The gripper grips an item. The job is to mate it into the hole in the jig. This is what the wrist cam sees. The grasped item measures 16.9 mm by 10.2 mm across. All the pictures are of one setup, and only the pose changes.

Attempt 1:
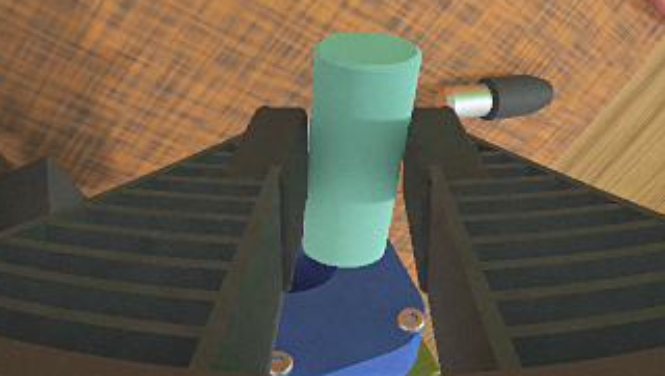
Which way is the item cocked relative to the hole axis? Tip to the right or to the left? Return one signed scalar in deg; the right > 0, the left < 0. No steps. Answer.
-4.2
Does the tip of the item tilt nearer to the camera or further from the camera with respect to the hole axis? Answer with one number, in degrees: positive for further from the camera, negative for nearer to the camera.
-1.3
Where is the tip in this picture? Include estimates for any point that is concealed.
(343, 249)
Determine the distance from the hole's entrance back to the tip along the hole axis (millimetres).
20.8 mm

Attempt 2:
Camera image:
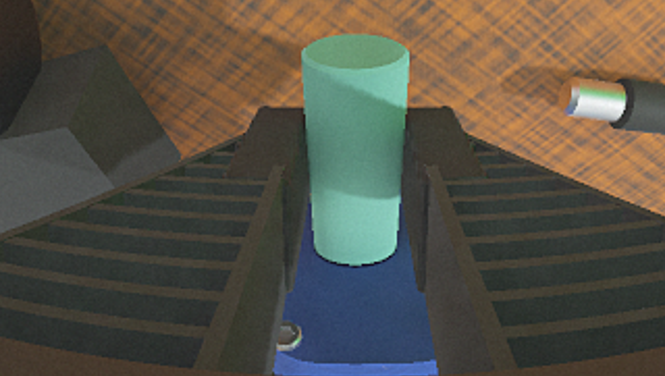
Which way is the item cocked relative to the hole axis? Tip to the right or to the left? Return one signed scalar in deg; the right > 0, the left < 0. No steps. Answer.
0.0
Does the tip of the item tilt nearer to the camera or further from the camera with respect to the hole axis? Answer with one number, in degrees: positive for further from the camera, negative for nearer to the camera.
0.0
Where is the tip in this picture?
(355, 246)
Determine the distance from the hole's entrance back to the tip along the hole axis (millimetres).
0.1 mm

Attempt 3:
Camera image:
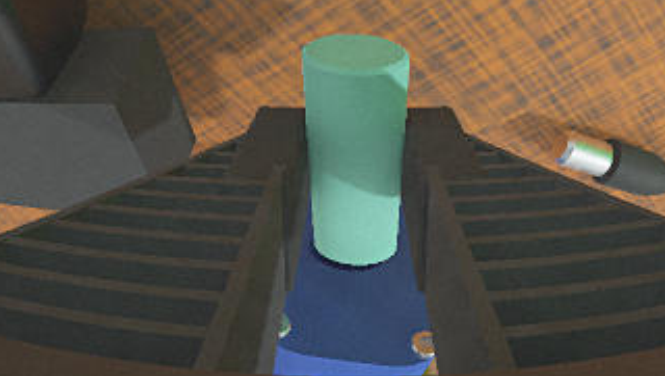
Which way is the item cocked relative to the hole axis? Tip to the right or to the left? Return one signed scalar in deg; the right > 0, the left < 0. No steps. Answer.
10.9
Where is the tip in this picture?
(355, 246)
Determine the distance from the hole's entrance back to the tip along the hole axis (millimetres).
9.5 mm

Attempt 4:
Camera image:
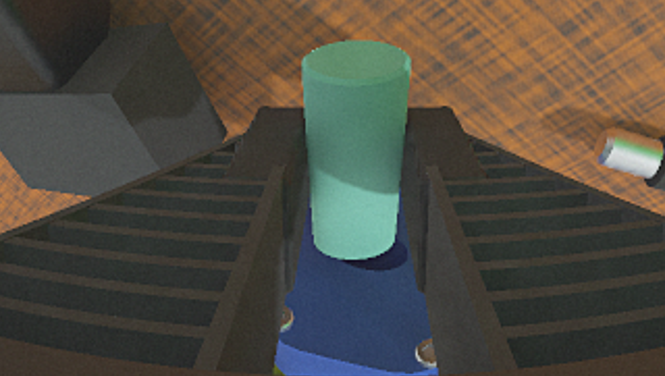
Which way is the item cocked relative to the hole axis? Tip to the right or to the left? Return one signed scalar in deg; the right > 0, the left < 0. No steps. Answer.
-0.3
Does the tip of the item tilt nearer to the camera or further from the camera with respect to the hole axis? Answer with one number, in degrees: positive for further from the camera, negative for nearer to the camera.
1.8
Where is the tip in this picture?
(354, 240)
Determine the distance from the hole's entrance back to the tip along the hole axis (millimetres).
5.0 mm

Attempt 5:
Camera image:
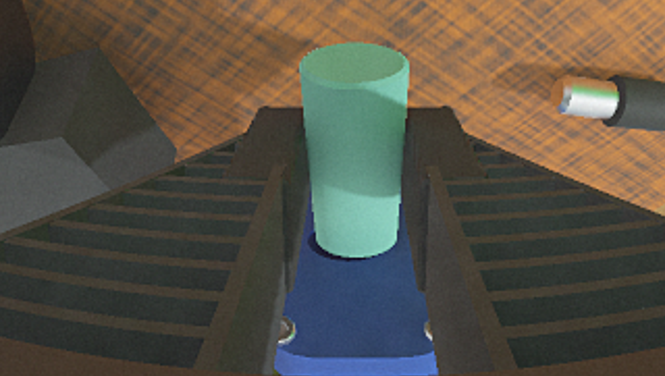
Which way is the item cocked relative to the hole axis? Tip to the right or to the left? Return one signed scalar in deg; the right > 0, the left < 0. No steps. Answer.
0.4
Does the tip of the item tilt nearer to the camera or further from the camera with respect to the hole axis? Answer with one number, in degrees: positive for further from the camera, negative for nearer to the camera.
0.5
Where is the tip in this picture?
(356, 238)
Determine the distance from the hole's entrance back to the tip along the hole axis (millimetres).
1.5 mm
